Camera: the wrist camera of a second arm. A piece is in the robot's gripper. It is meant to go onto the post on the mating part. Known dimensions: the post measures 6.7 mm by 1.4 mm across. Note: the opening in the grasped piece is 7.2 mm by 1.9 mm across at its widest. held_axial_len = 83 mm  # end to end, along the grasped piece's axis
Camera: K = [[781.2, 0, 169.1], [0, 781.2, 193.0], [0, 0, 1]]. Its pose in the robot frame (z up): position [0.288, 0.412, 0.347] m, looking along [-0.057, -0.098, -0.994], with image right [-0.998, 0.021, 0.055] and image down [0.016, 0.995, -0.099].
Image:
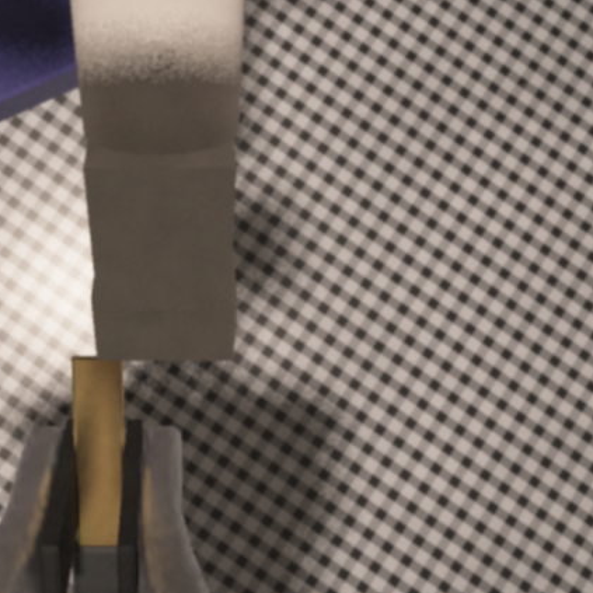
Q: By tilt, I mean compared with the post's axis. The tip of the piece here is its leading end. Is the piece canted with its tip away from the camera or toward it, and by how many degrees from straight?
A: Tip away from the camera, 21°
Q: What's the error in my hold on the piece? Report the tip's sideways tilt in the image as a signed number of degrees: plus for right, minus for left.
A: 2°
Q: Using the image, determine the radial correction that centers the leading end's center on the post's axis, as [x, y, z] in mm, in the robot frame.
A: [9.1, 0.9, 2.2]
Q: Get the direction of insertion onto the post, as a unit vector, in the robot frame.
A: [0.00, 0.93, -0.36]
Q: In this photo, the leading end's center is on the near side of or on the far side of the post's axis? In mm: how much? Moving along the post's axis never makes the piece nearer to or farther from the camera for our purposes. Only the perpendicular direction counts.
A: 2.4 mm to the far side
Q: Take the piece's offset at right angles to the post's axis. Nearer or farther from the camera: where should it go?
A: nearer
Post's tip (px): [96, 357]
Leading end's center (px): [165, 326]
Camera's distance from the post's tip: 10.4 cm
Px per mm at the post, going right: 7.8
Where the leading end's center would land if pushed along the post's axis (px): [165, 347]
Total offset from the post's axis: 9.4 mm
